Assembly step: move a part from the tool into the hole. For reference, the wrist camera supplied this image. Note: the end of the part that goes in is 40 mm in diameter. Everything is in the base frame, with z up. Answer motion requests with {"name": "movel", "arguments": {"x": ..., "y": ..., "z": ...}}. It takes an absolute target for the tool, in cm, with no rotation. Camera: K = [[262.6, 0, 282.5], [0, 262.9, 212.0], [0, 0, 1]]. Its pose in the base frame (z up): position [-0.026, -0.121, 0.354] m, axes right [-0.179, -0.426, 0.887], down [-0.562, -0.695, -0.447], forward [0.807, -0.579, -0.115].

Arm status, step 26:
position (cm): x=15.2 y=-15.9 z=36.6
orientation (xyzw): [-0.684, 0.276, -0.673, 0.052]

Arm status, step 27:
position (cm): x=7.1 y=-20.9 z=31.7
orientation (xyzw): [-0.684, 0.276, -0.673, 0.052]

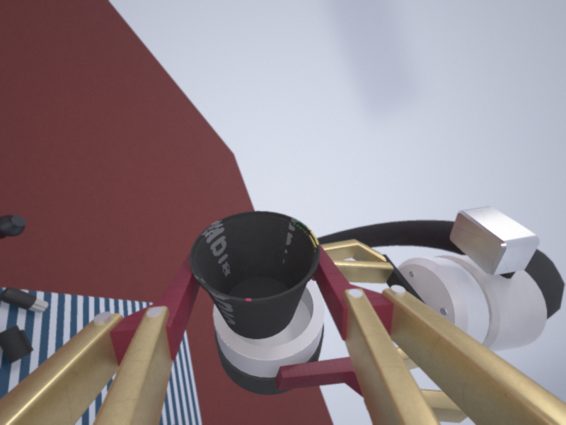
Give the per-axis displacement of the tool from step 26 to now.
x=-8.1 y=-5.0 z=-4.9
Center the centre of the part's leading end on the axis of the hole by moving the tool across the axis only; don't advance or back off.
{"name": "movel", "arguments": {"x": 7.5, "y": -21.2, "z": 32.2}}
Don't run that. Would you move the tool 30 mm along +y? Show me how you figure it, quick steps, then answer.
Now at x=7.1 y=-20.9 z=31.7
Move by x=0.0 y=3.0 z=0.0
x: 7.1 + 0.0 = 7.1
y: -20.9 + 3.0 = -17.9
z: 31.7 + 0.0 = 31.7
Final answer: {"name": "movel", "arguments": {"x": 7.1, "y": -17.9, "z": 31.7}}
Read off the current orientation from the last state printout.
[-0.684, 0.276, -0.673, 0.052]
